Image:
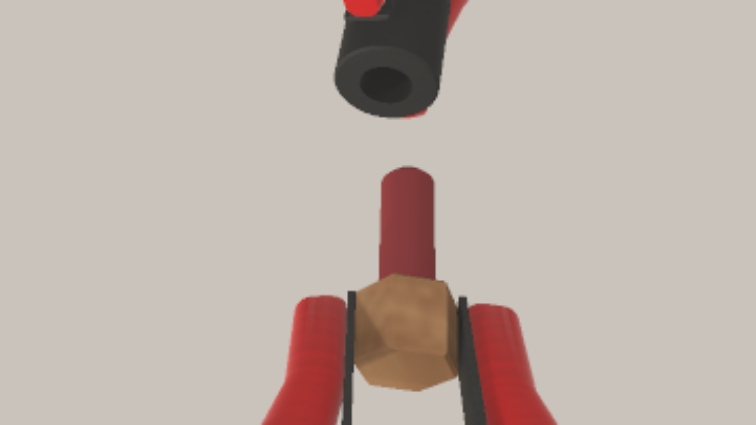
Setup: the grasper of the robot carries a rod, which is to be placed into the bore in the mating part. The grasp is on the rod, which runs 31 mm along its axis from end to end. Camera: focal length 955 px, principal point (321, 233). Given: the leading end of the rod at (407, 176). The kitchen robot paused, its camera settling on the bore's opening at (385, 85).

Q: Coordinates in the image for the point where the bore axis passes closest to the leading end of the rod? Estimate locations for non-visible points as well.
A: (374, 147)
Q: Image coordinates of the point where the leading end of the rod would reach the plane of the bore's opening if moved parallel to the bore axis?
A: (417, 115)
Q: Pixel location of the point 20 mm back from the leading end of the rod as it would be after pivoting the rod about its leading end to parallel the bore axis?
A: (389, 297)
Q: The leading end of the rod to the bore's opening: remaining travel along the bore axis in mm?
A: 11.5 mm
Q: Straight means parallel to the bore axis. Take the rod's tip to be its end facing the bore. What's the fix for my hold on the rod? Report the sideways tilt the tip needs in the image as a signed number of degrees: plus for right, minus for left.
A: 6°
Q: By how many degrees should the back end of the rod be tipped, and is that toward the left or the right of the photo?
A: 6°, toward the left.
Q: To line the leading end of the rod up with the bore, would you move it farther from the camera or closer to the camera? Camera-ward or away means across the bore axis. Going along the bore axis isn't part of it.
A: closer
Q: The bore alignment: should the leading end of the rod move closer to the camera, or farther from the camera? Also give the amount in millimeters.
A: 5.7 mm closer
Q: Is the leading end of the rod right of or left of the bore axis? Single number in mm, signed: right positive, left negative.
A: 5.3
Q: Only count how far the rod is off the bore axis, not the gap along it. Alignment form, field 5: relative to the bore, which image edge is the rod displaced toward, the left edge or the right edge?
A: Right edge
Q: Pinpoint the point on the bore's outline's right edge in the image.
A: (412, 89)
